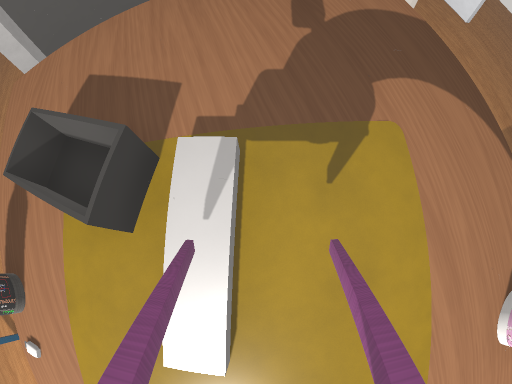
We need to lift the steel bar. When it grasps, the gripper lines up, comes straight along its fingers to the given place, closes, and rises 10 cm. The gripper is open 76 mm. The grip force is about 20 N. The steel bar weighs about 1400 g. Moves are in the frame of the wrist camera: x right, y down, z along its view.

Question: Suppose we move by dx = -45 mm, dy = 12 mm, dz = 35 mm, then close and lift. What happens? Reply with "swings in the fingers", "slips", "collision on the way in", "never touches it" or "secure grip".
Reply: secure grip

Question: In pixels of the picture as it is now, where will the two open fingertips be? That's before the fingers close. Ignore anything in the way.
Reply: (149, 248) and (251, 252)

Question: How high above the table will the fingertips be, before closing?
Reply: 9 mm

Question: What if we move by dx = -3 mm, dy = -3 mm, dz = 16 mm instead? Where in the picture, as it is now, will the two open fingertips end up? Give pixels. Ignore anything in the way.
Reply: (195, 234) and (317, 234)

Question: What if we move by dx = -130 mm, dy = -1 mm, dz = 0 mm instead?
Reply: (38, 230) and (111, 238)

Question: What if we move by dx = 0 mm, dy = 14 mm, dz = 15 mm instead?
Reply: (200, 261) and (321, 261)

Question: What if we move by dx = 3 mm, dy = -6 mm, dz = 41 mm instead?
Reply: (211, 225) and (317, 225)

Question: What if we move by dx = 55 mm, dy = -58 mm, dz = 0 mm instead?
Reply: (292, 140) and (409, 145)
